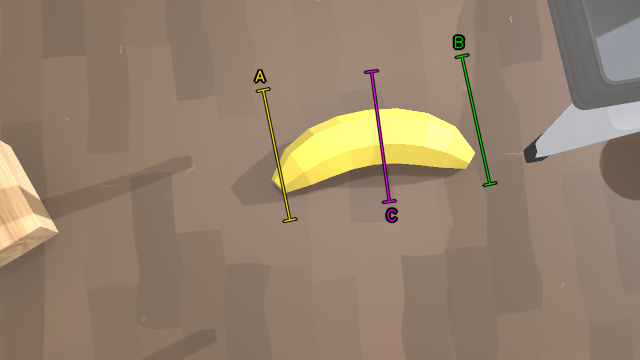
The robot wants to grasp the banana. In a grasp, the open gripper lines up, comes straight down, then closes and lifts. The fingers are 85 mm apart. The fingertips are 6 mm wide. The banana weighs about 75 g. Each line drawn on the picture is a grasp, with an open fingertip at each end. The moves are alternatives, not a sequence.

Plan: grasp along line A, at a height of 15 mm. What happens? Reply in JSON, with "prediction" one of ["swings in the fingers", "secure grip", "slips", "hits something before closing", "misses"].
{"prediction": "slips"}

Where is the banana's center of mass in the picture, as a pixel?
[371, 144]

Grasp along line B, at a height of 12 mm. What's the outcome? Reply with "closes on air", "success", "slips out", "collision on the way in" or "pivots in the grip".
closes on air
